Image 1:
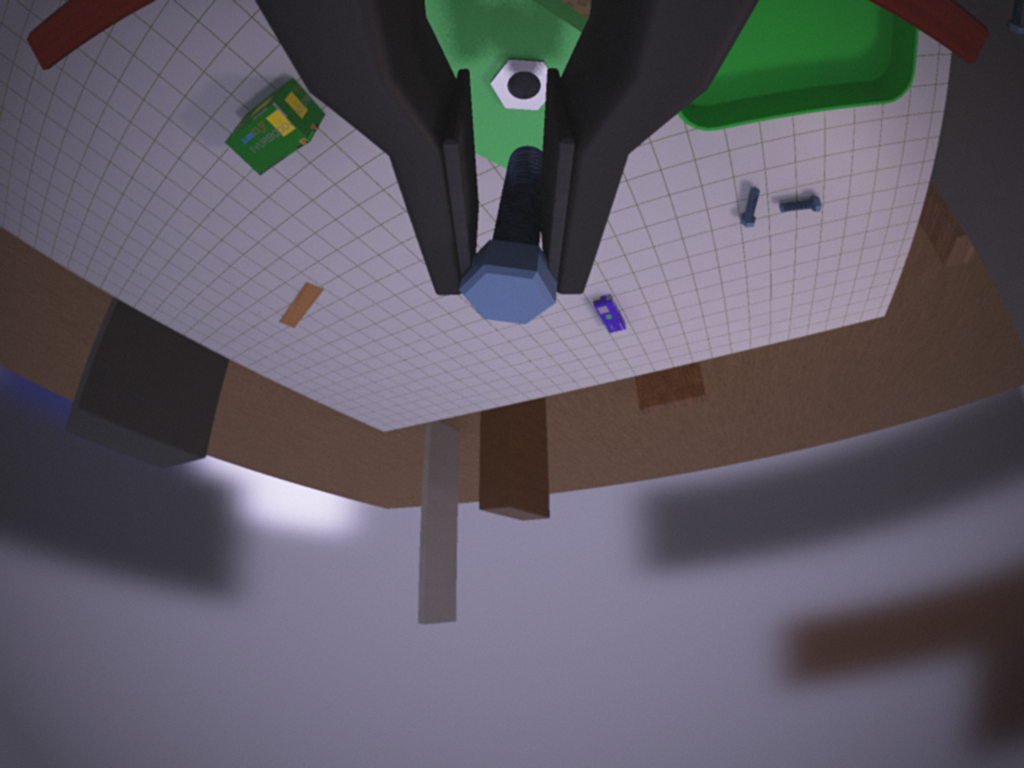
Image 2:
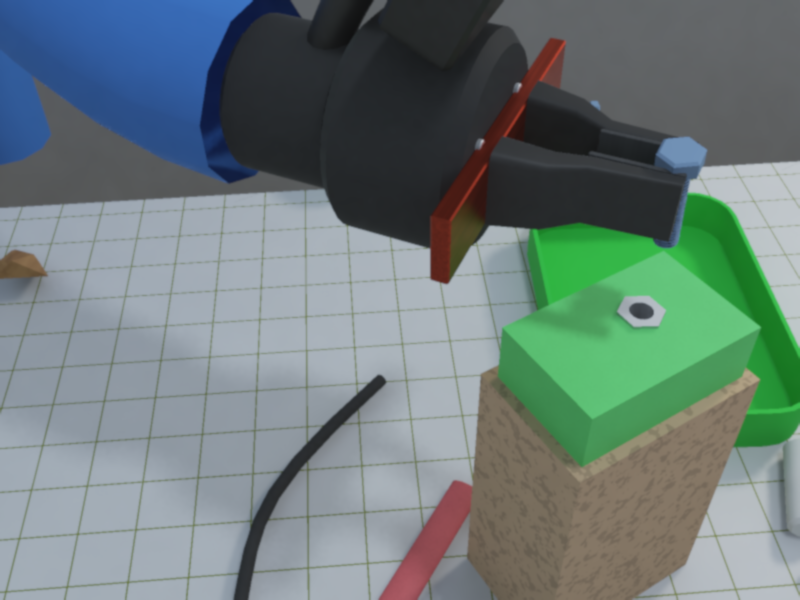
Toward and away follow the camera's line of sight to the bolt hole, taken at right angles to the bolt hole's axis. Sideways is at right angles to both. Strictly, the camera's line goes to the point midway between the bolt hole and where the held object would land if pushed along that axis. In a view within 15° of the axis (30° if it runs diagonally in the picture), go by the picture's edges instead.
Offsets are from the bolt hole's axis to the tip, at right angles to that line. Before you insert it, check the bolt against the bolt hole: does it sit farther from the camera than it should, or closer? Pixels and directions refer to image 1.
Farther
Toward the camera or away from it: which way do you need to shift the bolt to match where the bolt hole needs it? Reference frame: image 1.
Toward
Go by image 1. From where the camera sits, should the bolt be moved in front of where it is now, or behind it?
in front
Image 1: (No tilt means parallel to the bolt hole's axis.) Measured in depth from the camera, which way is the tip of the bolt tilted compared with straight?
Away from the camera
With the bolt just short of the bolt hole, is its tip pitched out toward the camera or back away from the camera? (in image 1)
Back away from the camera
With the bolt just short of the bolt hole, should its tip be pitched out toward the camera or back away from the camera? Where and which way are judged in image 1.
Out toward the camera
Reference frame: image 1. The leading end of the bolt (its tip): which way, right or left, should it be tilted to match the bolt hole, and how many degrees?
Left, 7°
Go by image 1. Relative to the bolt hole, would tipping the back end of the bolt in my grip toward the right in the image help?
Yes
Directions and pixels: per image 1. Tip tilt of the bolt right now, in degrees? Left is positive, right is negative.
-7°
